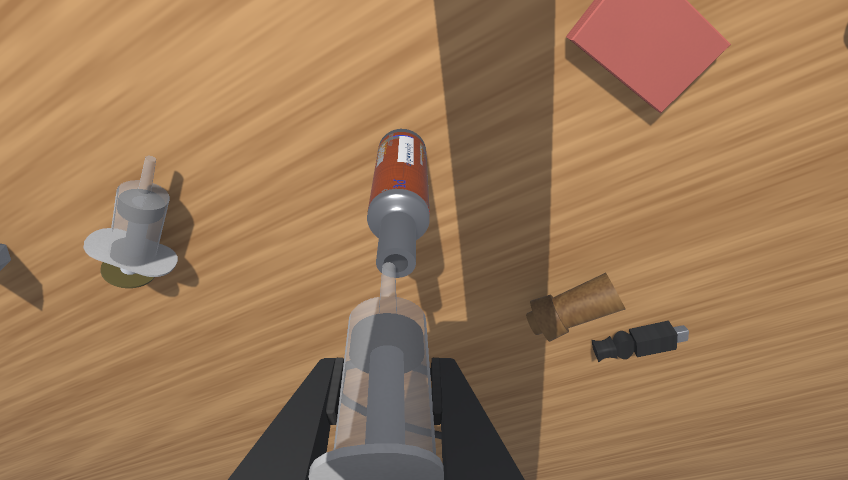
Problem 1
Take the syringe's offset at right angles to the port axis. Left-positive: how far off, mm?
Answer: 2 mm

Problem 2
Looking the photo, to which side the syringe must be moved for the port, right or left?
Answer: Right

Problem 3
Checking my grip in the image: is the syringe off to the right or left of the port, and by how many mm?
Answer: Left, 2 mm

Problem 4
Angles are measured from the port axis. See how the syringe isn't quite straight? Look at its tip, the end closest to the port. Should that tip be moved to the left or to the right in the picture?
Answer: Right
